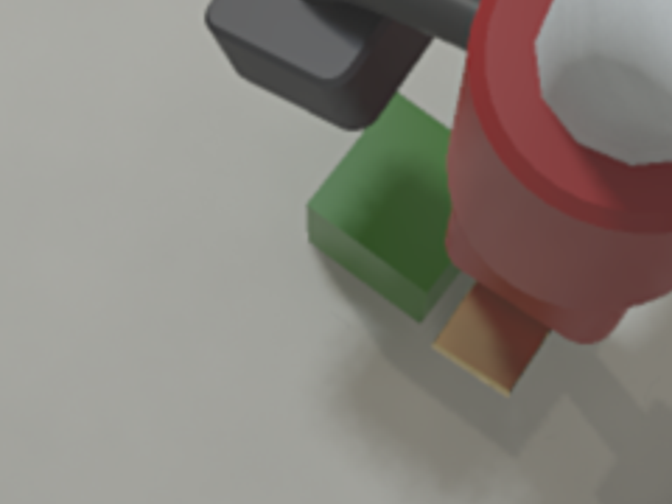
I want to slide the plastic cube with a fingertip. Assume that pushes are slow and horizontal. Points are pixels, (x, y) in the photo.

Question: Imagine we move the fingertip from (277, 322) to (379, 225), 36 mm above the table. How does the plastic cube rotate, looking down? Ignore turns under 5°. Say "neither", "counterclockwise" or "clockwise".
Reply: neither
